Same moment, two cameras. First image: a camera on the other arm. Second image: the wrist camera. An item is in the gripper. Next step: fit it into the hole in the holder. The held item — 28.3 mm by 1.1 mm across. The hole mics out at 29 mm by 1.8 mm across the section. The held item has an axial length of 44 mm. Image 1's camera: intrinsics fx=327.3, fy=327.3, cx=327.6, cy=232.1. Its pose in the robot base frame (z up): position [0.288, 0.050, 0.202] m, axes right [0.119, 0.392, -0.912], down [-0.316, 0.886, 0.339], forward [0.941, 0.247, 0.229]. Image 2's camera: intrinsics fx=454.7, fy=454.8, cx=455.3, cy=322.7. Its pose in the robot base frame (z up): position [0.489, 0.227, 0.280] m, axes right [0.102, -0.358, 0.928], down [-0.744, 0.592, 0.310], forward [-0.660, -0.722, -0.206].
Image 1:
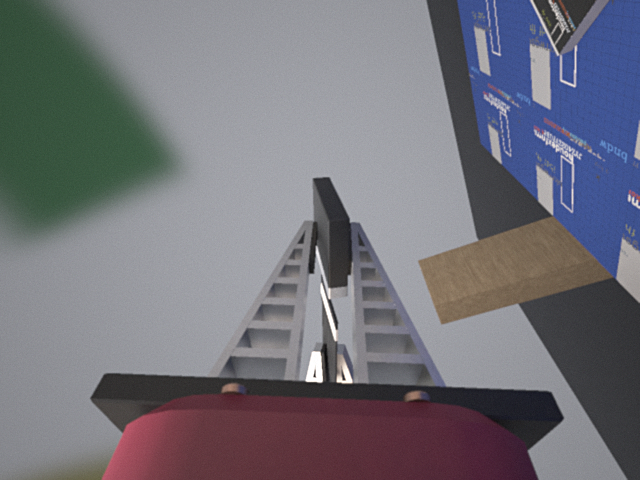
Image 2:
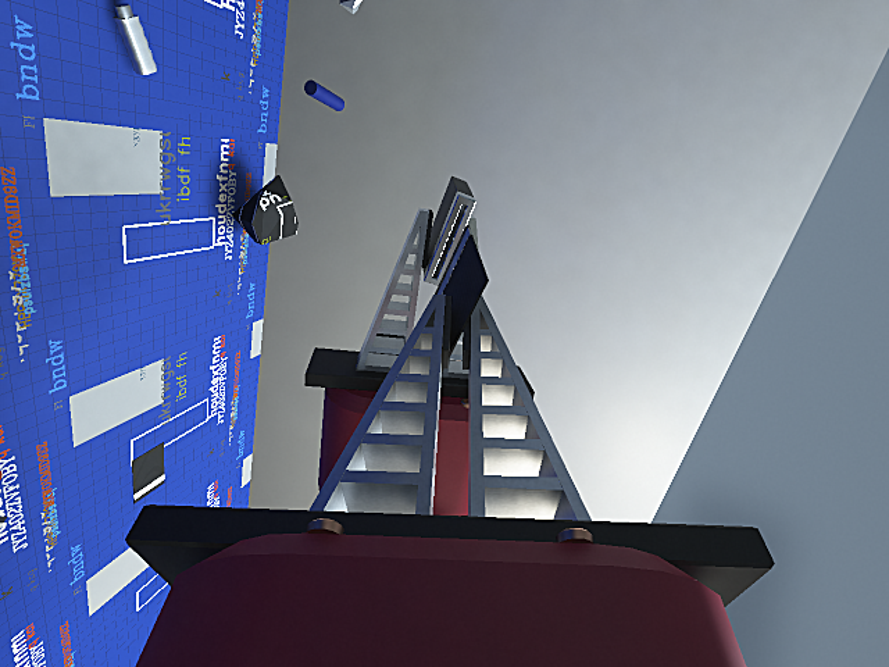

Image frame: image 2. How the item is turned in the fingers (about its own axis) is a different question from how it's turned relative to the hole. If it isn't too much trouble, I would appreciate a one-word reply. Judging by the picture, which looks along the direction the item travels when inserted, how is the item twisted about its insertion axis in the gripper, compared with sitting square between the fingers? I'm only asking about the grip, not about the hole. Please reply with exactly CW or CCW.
CW
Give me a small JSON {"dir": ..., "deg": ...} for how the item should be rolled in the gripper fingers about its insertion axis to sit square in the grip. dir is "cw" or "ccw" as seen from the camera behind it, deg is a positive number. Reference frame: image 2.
{"dir": "ccw", "deg": 22}
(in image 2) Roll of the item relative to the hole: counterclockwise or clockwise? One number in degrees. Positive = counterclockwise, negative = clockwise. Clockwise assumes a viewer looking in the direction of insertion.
-2
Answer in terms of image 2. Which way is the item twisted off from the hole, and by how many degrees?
Clockwise, 2°
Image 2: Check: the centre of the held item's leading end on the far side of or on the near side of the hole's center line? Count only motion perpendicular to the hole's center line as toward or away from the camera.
far side
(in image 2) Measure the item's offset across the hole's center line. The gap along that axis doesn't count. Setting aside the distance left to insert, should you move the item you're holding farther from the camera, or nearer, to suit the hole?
Nearer
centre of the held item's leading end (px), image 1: [328, 296]
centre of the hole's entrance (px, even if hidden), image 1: [329, 268]
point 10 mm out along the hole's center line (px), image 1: [329, 288]
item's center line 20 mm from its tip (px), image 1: [328, 330]
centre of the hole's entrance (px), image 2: [449, 243]
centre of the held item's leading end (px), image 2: [450, 262]
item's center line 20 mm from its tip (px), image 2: [455, 287]
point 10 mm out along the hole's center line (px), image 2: [451, 253]
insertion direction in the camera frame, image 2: [-0.08, -0.48, 0.87]
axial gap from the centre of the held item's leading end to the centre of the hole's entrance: 12 mm
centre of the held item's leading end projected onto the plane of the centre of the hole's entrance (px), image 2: [448, 250]
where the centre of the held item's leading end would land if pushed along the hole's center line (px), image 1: [328, 273]
